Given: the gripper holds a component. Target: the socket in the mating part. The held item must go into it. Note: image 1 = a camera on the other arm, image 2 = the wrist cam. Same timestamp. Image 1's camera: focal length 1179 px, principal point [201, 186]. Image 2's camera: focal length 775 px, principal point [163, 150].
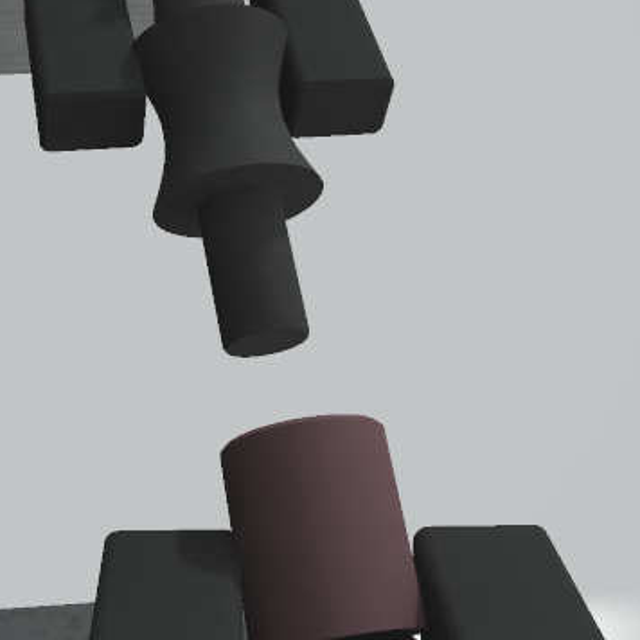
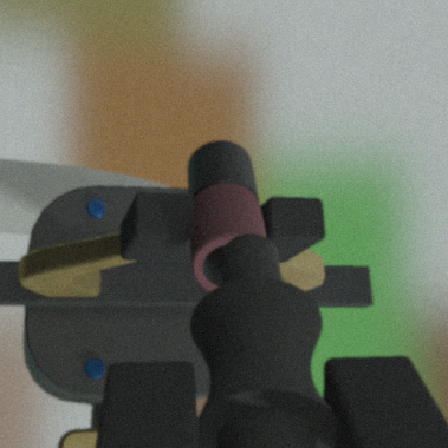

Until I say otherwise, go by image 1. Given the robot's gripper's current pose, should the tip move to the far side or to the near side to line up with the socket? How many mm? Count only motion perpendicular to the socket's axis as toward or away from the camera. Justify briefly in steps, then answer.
Image 1: tip at [266, 343], socket at [301, 437]
Image 2: tip at [249, 254], socket at [231, 266]
Let g be the gap along the axis, d the offset away from image 1's camera, and s the offset to the right in image 1
s ≈ -1.4 mm
In image 1 it looks 9.0 mm out along the axis: 0.97 g - 0.23 d = 9.0
In image 2 it looks -1.5 mm out along the axis: 0.63 g - 0.73 d + 0.27 s = -1.5
Solving: g = 12.1 mm, d = 12.0 mm
Answer: near side, 12.0 mm
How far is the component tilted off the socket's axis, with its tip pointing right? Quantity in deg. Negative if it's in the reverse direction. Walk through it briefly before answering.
Tip at [266, 343]
30 mm back along its center line: [211, 68]
If it were straight, that would be at [218, 73]
The difference has a component of 6.9 px left
At about 9.59 px/mm, that's 6.9 / 9.59 = 0.7 mm
Its tail end leans asin(0.7 / 30) = 1° that way, so its tip points right
Answer: 1
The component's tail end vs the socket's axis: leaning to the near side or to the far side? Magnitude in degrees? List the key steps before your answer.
Tip at [266, 343]
30 mm back along its center line: [211, 68]
If it were straight, that would be at [218, 73]
The difference has a component of 5.8 px to the near side
At about 5.04 px/mm, that's 5.8 / 5.04 = 1.2 mm
Its tail end leans asin(1.2 / 30) = 2° that way, so its tip points to the far side
Answer: near side, 2°
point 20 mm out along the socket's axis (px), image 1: [259, 213]
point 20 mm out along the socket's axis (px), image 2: [240, 354]
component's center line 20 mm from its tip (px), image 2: [258, 358]
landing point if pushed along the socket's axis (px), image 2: [242, 207]
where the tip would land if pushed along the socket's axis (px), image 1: [289, 472]
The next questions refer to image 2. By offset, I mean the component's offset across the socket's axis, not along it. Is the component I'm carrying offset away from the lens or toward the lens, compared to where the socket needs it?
It's offset toward the lens.
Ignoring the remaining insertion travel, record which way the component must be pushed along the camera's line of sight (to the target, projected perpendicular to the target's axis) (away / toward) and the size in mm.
Away, 11.8 mm
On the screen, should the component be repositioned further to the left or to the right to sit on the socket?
It should be repositioned further to the left.
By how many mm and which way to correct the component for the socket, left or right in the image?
3.1 mm left
